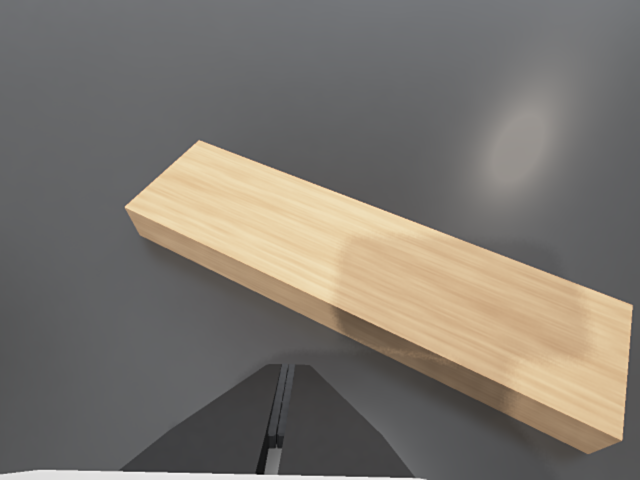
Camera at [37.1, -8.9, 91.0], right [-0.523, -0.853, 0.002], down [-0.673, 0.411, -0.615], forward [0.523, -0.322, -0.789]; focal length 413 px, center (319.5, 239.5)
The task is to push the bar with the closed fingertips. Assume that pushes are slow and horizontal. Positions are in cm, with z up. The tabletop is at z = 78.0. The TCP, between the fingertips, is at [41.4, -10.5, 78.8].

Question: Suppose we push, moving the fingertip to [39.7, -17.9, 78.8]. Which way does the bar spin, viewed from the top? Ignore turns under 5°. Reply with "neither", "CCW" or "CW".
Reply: CCW

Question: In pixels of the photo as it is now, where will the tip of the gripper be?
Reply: [506, 298]

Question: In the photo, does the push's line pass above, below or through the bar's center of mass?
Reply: Below it

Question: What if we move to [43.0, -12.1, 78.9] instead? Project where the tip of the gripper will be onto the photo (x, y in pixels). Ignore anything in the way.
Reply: [307, 303]
